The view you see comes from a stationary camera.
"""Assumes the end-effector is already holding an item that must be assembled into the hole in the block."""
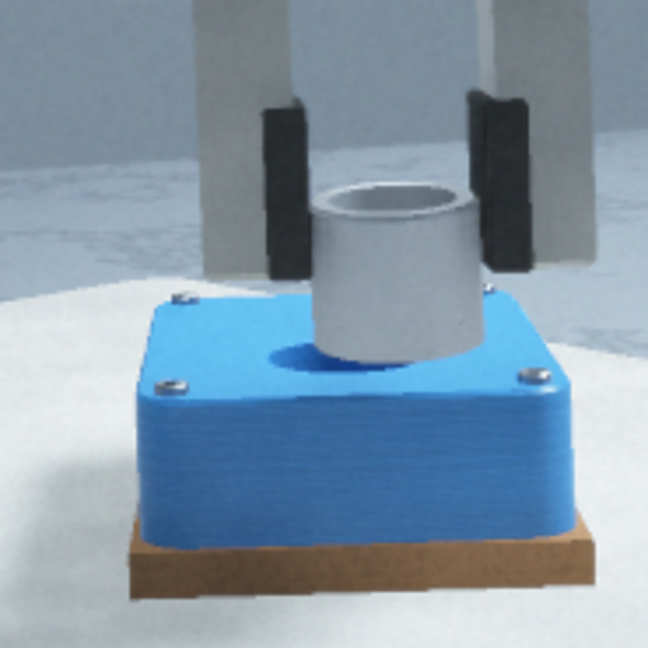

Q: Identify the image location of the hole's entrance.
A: [346, 356]

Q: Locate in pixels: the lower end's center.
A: [399, 339]

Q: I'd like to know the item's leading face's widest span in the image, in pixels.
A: 171 px

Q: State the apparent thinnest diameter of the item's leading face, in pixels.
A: 46 px

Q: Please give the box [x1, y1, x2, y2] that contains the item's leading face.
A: [314, 316, 485, 363]

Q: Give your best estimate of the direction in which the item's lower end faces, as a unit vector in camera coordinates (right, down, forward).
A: [0.05, 0.99, 0.09]

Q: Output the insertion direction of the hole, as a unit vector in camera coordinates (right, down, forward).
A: [0.04, 1.00, 0.01]

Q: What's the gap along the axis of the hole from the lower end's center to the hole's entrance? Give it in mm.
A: 9.0 mm

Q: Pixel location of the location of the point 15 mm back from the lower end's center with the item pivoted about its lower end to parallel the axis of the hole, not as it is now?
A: [395, 231]

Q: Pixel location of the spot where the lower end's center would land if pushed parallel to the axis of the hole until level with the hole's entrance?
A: [401, 403]

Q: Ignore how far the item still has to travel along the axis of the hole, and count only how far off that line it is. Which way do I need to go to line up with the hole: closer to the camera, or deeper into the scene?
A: Deeper into the scene.

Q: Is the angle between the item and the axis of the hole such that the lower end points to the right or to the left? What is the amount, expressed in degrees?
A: right, 1 degree

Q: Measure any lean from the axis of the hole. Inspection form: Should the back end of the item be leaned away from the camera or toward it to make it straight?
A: The back end should be leaned 4° away from the camera.
